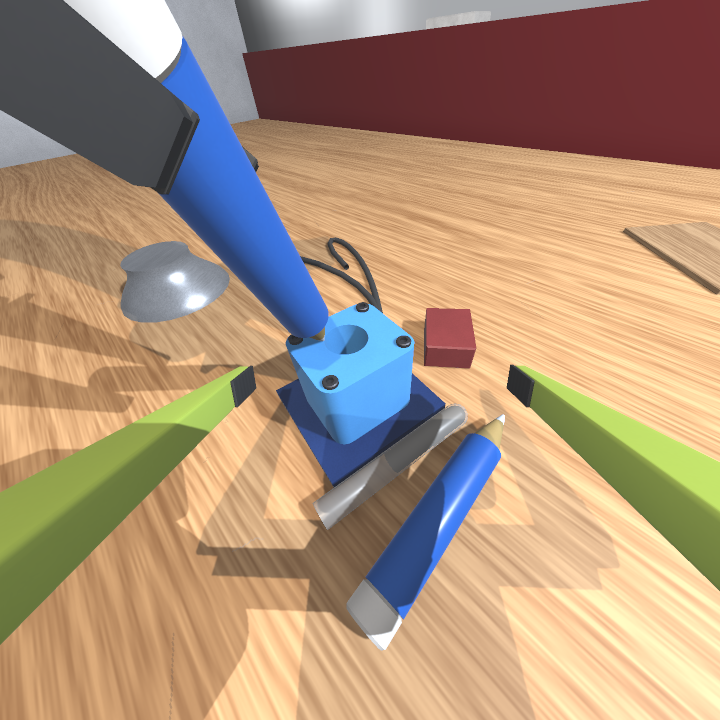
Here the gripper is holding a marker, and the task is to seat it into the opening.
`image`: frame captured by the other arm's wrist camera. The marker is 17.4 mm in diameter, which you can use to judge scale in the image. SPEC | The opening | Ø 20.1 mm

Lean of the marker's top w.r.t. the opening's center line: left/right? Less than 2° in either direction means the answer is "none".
left

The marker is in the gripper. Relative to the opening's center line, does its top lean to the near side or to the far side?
near side

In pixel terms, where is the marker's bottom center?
(322, 339)

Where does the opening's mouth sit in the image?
(346, 338)

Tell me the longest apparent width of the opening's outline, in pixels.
44

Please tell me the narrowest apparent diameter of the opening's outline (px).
29

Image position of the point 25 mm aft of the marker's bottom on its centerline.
(303, 313)

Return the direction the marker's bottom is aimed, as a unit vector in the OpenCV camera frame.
[0.12, 0.30, 0.94]

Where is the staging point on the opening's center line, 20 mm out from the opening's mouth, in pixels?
(340, 302)

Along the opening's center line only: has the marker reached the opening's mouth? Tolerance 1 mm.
yes

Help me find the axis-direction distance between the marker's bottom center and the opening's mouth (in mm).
0.6

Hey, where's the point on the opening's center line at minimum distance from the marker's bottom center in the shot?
(346, 337)

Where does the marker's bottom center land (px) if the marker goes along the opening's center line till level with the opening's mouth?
(322, 340)
